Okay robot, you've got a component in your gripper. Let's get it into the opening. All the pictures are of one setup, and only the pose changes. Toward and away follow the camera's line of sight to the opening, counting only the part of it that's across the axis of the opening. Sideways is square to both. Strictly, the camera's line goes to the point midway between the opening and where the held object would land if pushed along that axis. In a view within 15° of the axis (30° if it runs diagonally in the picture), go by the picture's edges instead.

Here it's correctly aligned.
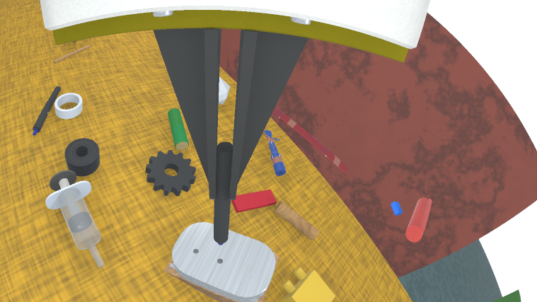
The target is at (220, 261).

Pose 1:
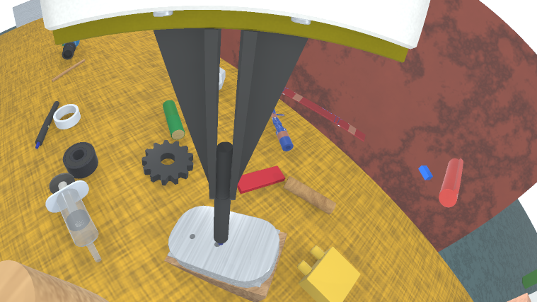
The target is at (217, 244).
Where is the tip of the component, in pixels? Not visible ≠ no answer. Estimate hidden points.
(220, 242)

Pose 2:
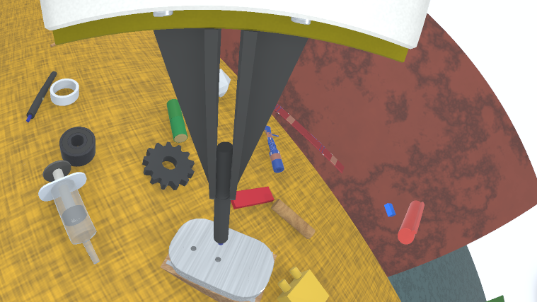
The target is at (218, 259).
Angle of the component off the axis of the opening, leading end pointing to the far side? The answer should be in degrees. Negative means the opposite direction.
-2
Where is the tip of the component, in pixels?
(220, 242)

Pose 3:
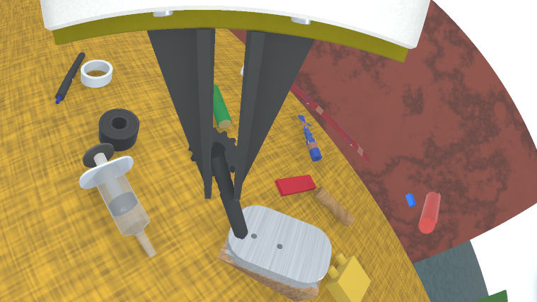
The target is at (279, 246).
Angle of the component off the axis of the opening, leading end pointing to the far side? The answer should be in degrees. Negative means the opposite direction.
9
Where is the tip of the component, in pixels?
(242, 236)

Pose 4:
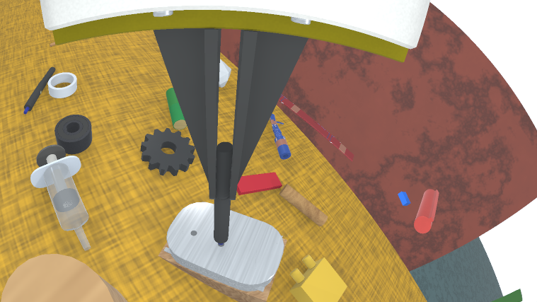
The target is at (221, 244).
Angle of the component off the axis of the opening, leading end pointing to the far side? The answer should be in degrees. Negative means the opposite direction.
0
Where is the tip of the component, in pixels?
(220, 242)

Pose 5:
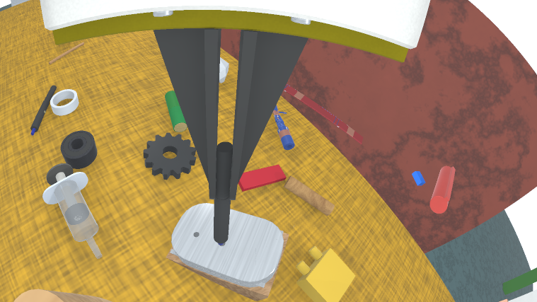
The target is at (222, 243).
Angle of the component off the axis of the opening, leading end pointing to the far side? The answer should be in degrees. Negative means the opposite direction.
-1
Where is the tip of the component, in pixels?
(220, 242)
